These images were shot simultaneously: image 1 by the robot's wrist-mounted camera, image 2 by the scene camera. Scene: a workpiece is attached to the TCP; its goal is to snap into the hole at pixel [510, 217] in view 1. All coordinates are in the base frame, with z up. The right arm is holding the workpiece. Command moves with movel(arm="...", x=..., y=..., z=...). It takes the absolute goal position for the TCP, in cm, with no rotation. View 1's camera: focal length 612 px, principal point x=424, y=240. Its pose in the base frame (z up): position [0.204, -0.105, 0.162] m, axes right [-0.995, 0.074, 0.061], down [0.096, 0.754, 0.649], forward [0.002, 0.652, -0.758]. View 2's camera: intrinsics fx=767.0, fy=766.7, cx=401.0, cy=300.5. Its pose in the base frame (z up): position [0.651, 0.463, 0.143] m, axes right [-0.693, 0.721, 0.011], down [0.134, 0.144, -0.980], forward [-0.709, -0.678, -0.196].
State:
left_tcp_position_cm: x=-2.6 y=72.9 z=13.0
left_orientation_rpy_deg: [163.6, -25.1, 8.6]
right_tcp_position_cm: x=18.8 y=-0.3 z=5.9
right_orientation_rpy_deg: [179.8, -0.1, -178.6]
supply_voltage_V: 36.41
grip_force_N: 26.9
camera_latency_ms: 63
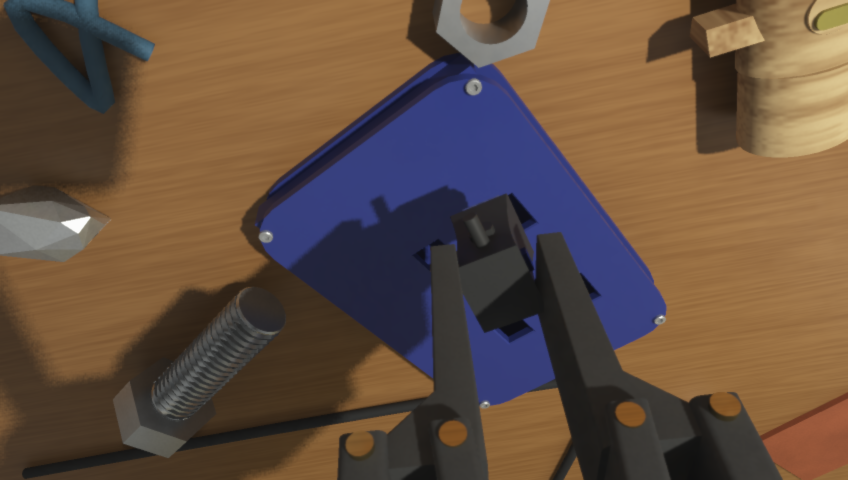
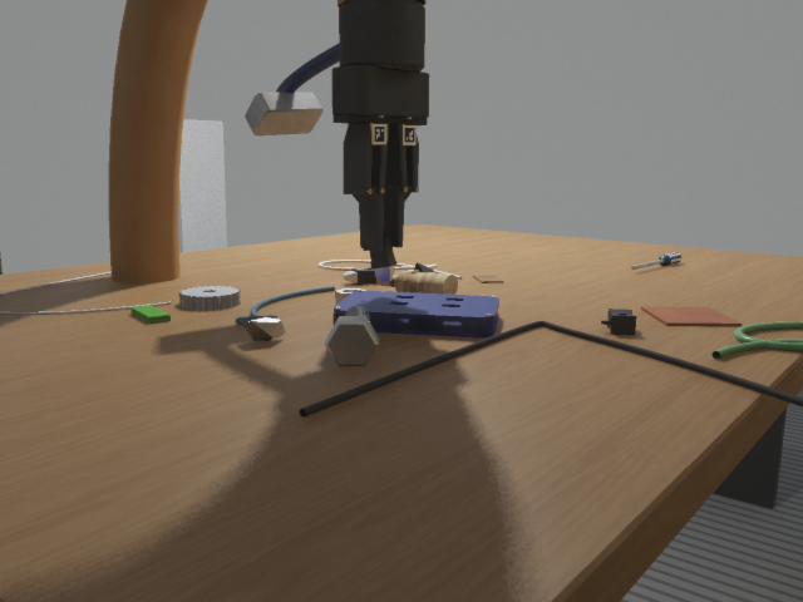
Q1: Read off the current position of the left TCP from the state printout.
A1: x=-2.6 y=72.9 z=13.0
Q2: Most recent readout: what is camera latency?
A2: 63 ms
